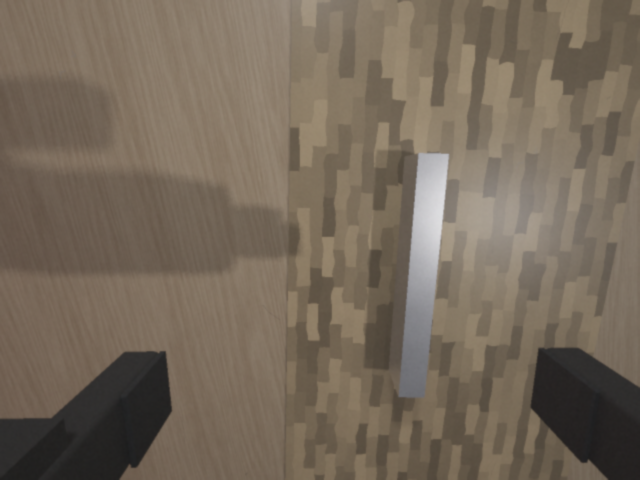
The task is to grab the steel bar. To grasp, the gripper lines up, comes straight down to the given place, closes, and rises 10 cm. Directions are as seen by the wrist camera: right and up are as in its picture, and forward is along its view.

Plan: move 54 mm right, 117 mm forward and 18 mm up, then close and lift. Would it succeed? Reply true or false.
true

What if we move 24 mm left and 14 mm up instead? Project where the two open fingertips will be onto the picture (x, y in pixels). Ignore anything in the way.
[88, 334] and [452, 331]

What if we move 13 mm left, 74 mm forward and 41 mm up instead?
[210, 241] and [417, 239]

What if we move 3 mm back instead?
[165, 385] and [539, 381]

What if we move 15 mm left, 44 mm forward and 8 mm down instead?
[182, 354] and [432, 352]
